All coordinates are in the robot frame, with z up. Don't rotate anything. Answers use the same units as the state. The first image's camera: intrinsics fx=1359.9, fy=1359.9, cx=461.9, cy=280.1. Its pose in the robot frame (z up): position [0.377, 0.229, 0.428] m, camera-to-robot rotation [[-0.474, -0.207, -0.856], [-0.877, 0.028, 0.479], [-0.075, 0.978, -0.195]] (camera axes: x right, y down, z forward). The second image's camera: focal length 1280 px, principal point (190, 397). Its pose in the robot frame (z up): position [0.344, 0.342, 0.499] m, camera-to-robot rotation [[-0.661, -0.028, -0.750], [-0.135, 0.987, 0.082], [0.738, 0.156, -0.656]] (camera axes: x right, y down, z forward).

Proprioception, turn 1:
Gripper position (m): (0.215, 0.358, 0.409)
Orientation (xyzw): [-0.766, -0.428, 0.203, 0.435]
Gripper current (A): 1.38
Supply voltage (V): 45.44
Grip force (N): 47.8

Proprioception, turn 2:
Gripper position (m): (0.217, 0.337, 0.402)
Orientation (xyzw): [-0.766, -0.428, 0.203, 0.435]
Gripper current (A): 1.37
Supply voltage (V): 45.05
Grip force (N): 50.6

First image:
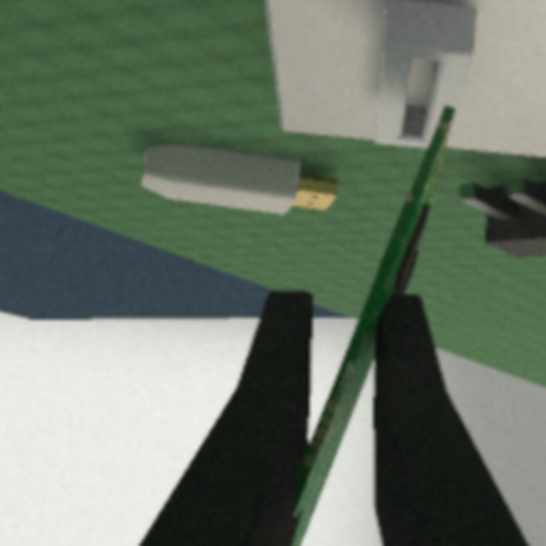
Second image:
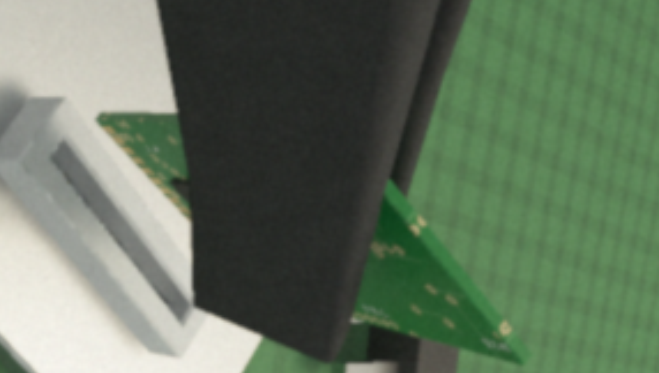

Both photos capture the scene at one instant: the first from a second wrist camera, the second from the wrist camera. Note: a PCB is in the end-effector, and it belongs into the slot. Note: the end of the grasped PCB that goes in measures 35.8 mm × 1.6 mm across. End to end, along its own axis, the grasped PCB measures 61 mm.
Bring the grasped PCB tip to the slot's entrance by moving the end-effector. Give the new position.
(0.215, 0.342, 0.390)
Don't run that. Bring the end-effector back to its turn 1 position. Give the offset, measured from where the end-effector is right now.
(-0.002, 0.021, 0.007)
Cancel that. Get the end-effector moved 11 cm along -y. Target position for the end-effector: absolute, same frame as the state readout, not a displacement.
(0.217, 0.227, 0.402)
